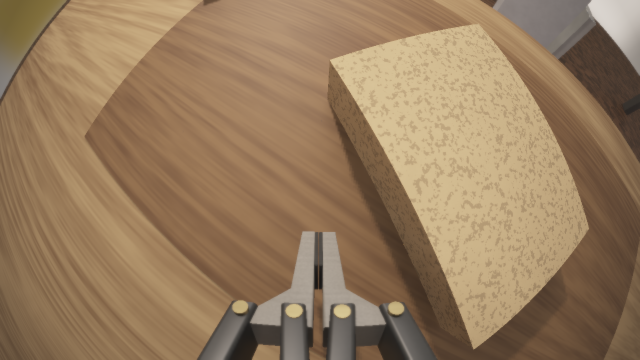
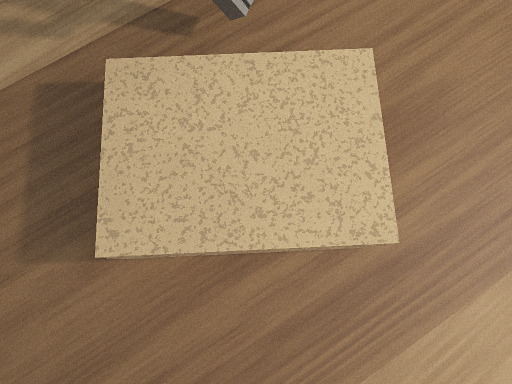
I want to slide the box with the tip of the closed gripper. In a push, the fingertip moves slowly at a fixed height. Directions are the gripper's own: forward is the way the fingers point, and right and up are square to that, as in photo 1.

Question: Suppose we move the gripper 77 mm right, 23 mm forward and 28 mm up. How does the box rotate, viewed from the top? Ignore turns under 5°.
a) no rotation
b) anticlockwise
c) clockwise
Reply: a
